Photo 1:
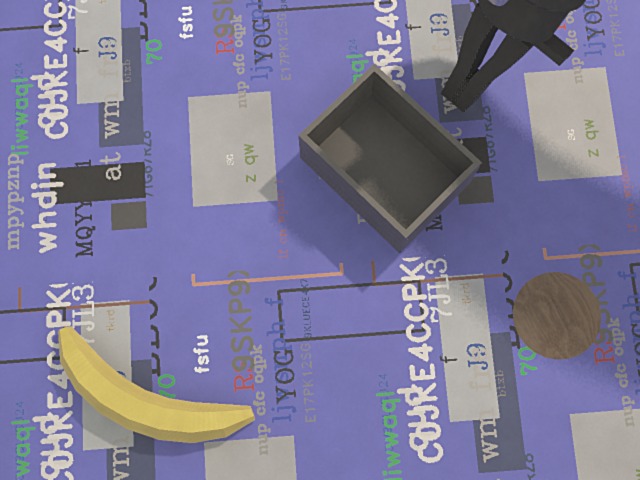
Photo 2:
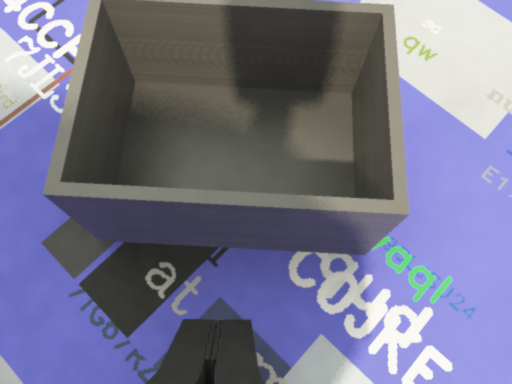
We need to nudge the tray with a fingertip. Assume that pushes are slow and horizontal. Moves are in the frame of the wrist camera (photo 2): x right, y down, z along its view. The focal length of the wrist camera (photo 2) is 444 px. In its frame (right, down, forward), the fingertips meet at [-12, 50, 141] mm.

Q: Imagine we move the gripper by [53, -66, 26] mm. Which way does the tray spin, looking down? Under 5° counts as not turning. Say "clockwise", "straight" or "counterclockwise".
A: counterclockwise
